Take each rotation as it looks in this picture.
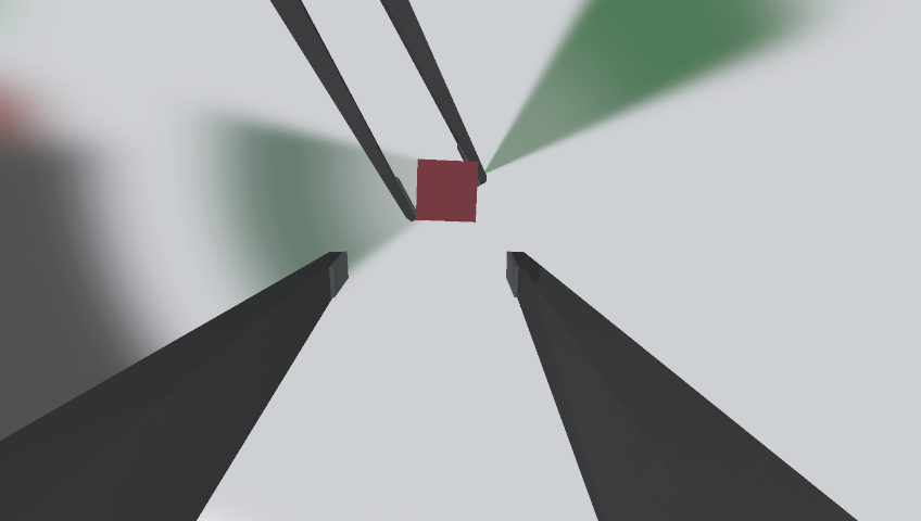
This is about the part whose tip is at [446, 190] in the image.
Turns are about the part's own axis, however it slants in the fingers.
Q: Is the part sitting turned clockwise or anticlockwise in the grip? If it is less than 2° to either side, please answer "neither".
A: clockwise
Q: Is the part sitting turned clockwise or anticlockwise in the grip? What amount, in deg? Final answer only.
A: 30° clockwise
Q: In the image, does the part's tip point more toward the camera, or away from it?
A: toward
